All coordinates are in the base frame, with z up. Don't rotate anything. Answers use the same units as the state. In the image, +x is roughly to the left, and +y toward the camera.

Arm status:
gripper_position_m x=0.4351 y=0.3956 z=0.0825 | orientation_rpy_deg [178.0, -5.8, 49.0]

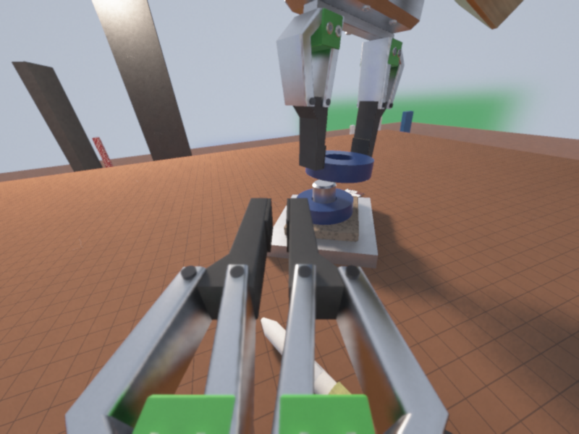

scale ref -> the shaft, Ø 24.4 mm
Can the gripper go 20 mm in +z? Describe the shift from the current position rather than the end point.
x=0.0000 y=0.0000 z=0.0200
